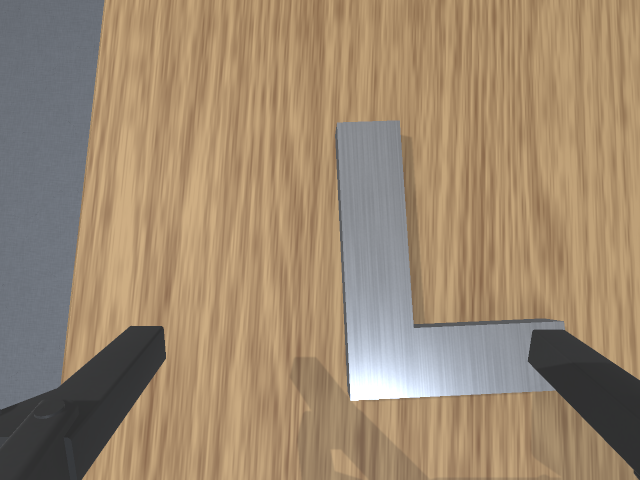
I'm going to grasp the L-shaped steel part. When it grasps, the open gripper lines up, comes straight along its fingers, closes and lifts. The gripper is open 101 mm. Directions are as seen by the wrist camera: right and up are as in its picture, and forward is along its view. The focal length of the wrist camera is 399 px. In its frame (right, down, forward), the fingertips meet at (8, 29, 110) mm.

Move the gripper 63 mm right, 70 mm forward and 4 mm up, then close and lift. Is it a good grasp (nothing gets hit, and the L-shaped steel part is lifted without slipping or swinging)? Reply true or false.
false
